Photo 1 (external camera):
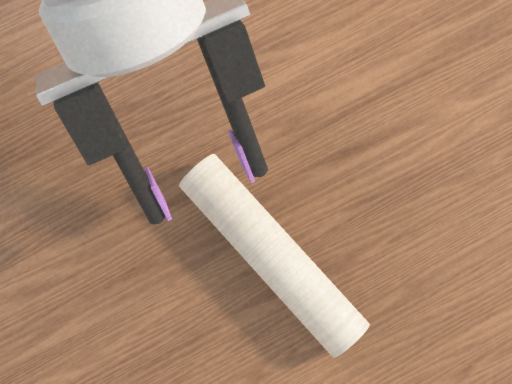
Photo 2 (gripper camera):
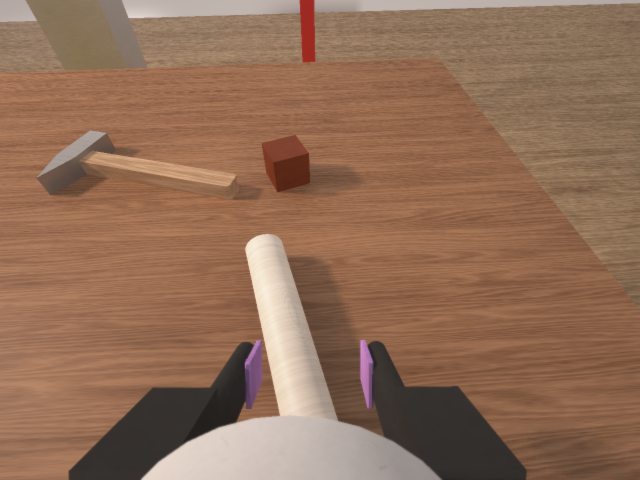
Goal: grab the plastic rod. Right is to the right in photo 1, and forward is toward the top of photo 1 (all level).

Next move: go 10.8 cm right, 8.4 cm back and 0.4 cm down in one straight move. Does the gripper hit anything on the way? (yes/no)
no
